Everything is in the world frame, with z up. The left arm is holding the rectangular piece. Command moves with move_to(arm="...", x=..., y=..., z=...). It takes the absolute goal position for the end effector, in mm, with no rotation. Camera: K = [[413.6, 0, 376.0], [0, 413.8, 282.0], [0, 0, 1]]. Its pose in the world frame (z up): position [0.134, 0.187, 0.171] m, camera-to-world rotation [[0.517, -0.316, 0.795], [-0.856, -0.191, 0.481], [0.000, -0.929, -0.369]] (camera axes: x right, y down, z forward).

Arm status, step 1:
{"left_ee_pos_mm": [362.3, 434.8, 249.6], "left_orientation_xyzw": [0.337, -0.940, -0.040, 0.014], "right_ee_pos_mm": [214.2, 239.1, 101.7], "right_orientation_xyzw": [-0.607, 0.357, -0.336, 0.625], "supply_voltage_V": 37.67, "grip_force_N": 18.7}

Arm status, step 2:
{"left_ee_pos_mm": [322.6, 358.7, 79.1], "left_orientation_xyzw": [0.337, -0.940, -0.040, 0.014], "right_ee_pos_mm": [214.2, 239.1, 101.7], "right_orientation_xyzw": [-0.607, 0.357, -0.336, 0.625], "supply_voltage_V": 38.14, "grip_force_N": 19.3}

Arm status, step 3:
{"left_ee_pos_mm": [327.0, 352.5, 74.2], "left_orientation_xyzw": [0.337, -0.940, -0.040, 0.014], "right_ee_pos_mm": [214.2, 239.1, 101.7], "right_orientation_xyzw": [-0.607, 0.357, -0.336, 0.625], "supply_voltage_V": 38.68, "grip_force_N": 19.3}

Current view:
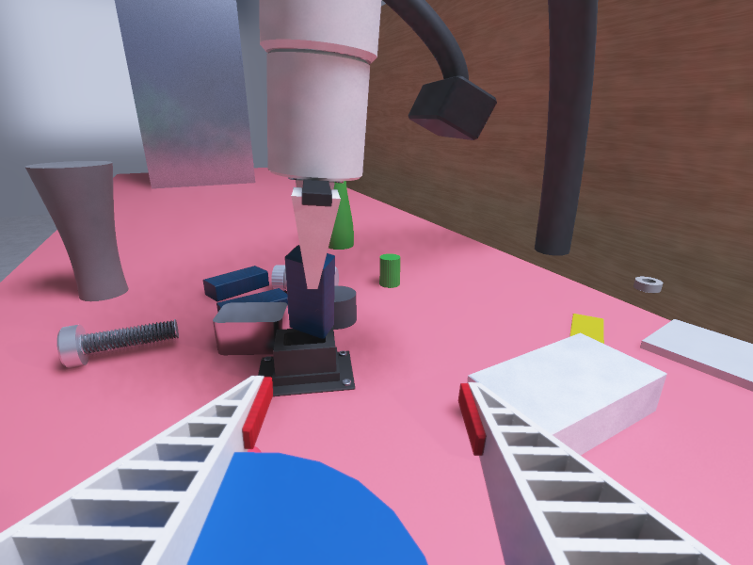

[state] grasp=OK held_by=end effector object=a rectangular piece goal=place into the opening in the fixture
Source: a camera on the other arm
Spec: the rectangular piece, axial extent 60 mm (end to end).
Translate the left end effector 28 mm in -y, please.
move_to(arm="left", x=327.0, y=324.5, z=74.2)
